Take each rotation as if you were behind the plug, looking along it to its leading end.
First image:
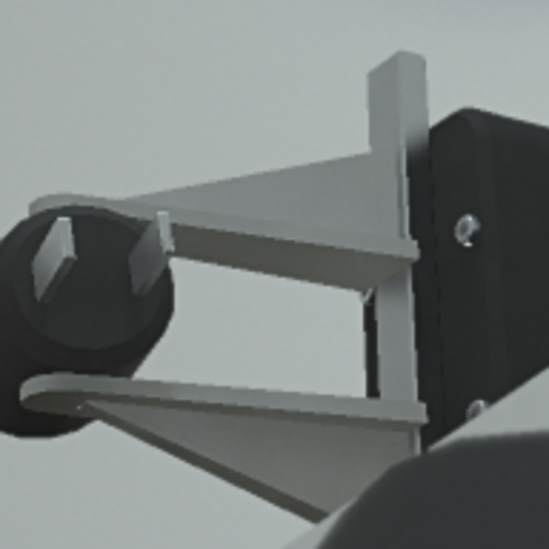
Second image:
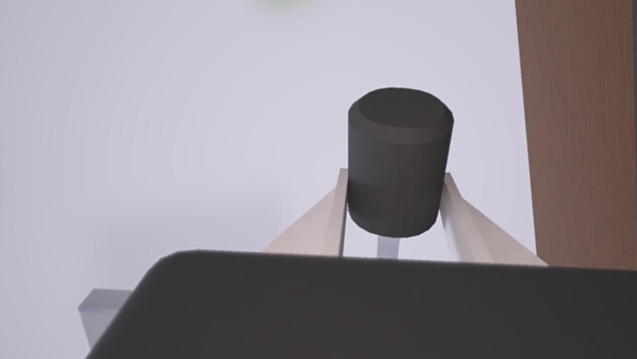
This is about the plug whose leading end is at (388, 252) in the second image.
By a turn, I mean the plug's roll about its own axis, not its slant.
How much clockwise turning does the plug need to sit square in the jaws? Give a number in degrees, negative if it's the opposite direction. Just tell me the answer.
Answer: -8
